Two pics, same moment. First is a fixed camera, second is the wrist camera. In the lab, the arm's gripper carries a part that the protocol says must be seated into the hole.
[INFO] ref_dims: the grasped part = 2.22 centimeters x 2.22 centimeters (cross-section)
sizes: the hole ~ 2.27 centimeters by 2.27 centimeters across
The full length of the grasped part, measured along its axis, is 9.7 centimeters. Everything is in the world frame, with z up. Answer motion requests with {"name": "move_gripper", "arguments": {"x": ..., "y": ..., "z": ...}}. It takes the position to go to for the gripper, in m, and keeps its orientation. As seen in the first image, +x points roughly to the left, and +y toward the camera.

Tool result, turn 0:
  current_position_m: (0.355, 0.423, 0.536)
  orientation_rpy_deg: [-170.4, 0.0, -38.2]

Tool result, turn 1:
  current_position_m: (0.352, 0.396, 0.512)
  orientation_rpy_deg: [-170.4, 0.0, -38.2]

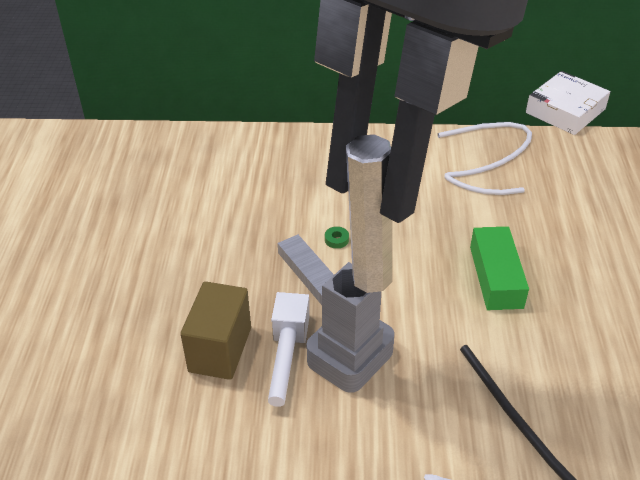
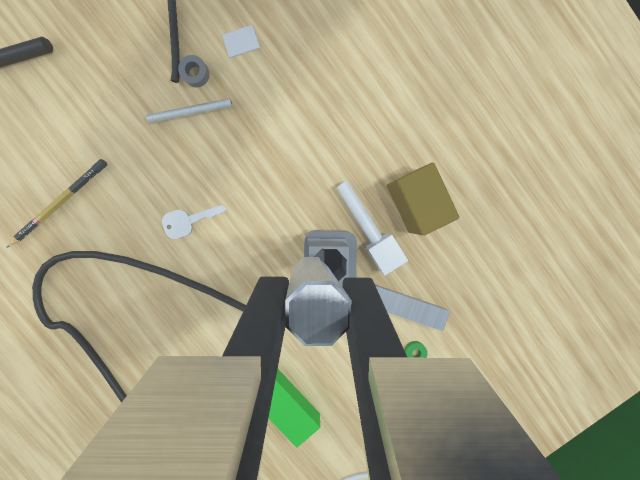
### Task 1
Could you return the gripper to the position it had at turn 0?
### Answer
{"name": "move_gripper", "arguments": {"x": 0.355, "y": 0.423, "z": 0.536}}
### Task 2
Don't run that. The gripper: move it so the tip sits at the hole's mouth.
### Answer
{"name": "move_gripper", "arguments": {"x": 0.364, "y": 0.392, "z": 0.504}}
